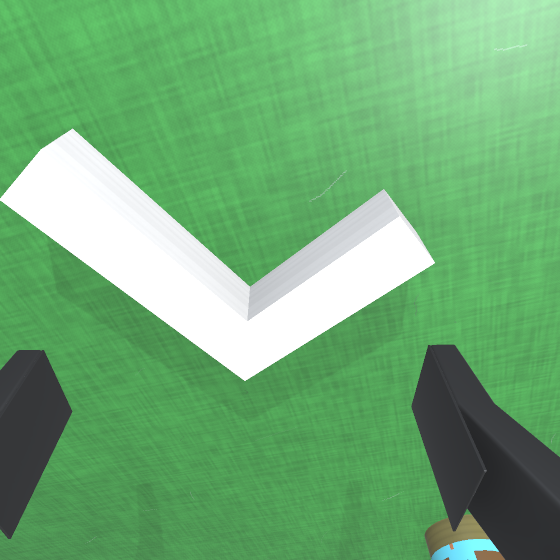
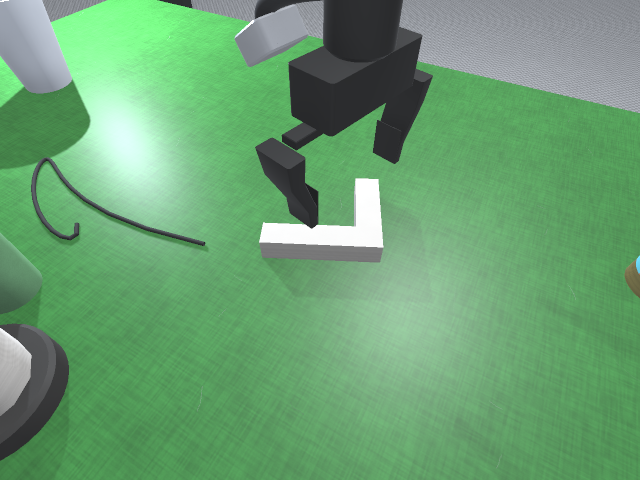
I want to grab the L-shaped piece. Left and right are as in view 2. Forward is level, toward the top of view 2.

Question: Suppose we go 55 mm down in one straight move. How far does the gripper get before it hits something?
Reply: About 40 mm
